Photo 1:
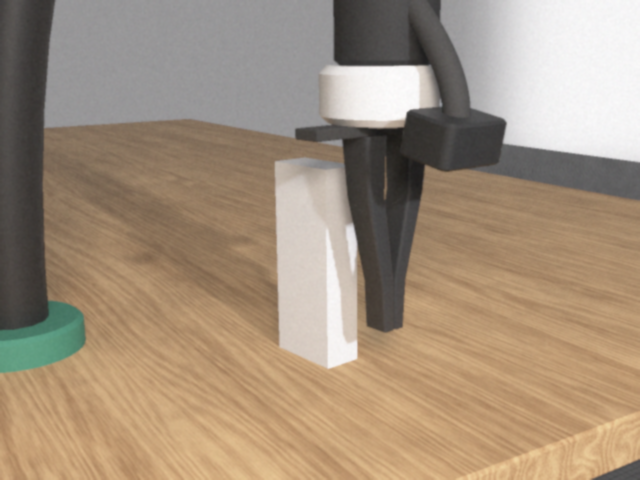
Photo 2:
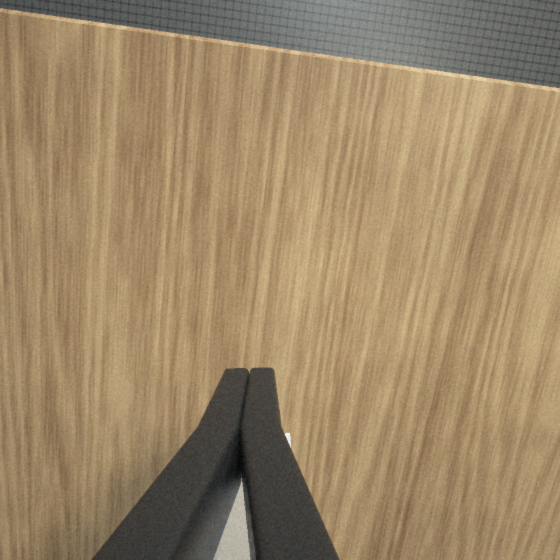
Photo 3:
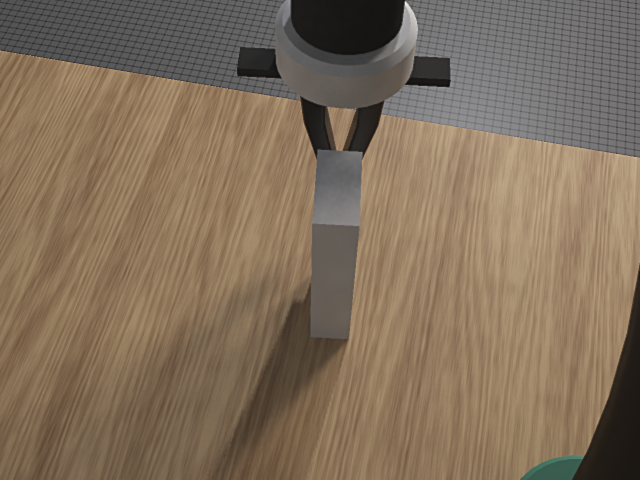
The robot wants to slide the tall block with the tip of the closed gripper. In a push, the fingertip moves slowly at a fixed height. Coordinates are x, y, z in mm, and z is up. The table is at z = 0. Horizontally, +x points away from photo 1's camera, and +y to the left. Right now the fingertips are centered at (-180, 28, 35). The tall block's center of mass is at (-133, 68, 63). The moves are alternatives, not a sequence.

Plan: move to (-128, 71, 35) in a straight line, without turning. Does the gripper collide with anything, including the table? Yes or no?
Yes

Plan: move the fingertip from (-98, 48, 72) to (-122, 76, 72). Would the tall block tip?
Yes

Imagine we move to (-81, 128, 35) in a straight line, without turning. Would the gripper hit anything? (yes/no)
yes

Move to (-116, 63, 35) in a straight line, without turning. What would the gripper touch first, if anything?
The tall block
